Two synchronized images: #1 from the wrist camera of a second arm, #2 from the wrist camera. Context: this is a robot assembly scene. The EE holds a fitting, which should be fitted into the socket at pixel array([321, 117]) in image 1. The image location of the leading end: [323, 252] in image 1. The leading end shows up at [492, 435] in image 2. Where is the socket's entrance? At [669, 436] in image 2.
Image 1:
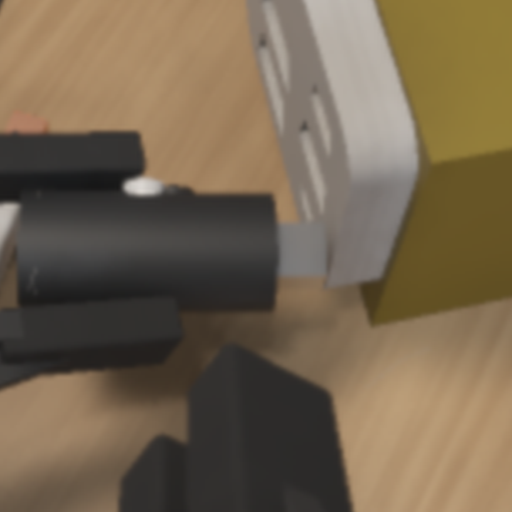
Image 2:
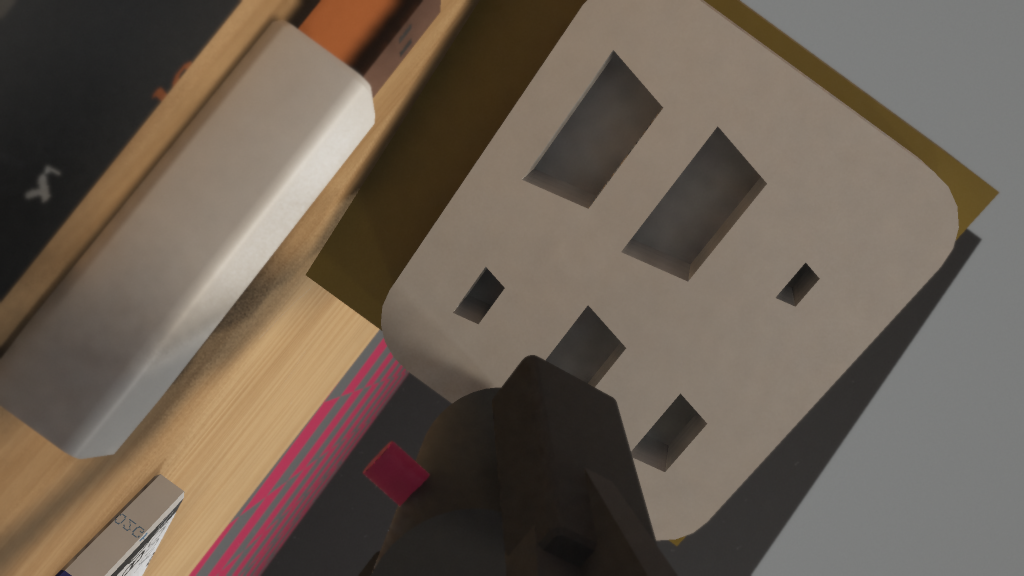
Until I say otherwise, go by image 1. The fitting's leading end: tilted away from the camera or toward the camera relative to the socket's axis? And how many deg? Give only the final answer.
toward, 1°
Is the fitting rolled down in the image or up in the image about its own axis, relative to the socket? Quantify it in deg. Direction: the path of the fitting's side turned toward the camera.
down, 8°
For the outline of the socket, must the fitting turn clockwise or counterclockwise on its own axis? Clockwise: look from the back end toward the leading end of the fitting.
counterclockwise
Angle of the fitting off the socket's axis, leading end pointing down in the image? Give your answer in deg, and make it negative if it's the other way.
+12
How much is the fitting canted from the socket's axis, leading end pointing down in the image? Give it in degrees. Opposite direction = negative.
+12
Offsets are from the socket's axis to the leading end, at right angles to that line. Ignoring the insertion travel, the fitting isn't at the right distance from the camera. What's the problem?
It's too far from the camera.
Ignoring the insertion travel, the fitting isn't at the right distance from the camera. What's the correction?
Bring it closer to the camera.
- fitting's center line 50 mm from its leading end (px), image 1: [53, 250]
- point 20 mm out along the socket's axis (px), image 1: [210, 137]
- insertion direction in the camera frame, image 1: [0.97, -0.19, 0.14]
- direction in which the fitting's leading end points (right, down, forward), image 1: [0.99, 0.01, 0.12]
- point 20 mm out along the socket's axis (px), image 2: [661, 498]
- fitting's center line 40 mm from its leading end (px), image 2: [472, 541]
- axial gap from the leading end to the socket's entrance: 1.8 mm
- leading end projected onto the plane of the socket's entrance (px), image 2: [494, 430]
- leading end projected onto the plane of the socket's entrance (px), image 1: [333, 250]
